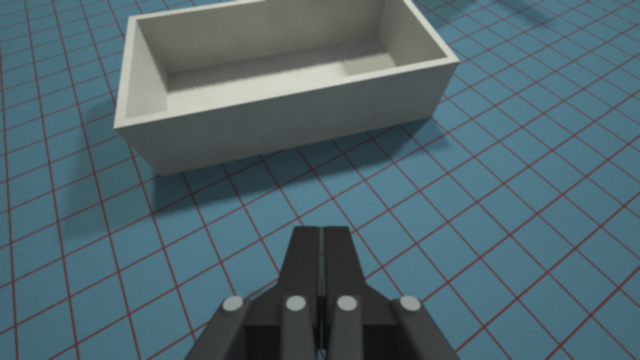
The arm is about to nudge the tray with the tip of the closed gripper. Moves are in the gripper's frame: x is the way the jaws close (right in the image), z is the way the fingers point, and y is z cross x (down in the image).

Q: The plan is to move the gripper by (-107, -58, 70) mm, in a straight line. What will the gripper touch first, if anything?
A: The tray

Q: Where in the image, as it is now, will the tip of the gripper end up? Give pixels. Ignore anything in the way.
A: (131, 89)

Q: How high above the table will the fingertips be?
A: 14 mm

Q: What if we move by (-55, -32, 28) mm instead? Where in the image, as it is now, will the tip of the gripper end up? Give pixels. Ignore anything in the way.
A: (200, 153)

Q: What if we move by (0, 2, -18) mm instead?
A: (321, 283)

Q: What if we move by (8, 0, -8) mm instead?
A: (344, 261)

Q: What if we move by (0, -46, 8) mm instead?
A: (321, 128)
